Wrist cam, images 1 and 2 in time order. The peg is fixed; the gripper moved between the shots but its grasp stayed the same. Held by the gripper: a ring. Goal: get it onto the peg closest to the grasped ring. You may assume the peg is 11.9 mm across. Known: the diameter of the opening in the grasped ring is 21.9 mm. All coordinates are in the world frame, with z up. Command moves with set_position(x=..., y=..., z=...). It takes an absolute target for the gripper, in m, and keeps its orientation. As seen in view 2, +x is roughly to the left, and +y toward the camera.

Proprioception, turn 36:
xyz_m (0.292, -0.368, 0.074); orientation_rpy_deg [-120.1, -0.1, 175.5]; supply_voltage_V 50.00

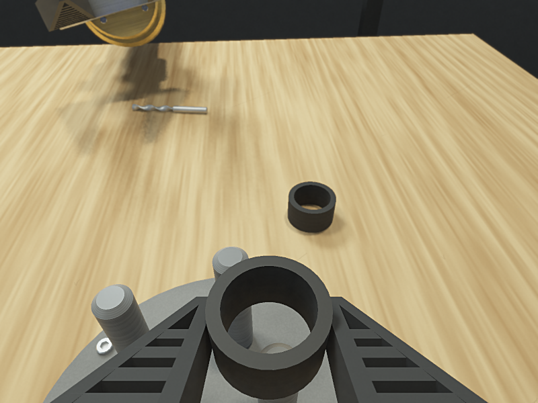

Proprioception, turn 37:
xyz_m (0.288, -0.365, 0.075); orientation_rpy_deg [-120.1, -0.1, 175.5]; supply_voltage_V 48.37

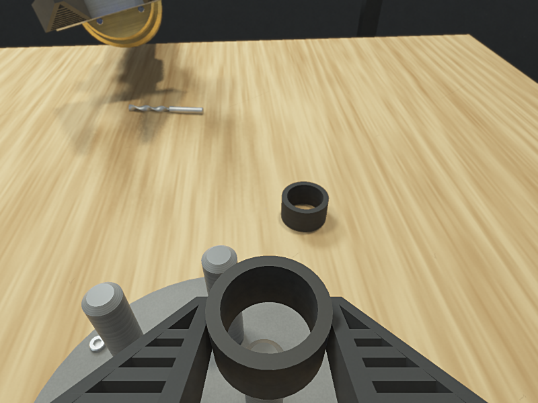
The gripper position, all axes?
(0.288, -0.365, 0.075)
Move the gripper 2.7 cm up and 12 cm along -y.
set_position(x=0.288, y=-0.485, z=0.102)
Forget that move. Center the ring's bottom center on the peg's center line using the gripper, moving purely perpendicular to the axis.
set_position(x=0.290, y=-0.363, z=0.075)
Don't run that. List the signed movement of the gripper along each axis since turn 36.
(-0.004, 0.003, 0.001)
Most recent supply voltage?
48.37 V
